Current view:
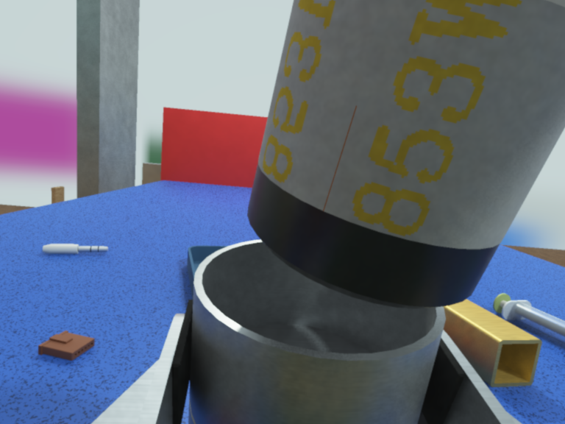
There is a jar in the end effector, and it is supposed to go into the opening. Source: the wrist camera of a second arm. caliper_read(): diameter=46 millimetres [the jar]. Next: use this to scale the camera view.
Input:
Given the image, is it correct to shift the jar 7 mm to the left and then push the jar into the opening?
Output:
Not yet. Tilt the jar's back end 9° to the left and 5° further from the camera, pivoting on its leading end. Then make that move, and push it straight in.

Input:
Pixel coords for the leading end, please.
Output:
(354, 242)

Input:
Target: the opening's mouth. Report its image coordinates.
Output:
(316, 280)

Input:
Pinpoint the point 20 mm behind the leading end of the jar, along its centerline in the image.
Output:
(388, 148)

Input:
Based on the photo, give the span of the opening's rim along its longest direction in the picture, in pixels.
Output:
237

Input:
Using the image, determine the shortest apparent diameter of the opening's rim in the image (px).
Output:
106

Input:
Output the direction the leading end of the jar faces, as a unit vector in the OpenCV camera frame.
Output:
[-0.23, 0.89, 0.39]

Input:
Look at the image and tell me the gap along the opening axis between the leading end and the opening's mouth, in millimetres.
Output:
11

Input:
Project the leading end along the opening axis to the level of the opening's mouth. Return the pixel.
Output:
(345, 289)

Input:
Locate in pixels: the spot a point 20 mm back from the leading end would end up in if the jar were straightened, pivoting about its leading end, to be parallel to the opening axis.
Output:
(371, 144)

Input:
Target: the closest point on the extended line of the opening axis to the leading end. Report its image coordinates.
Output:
(322, 234)
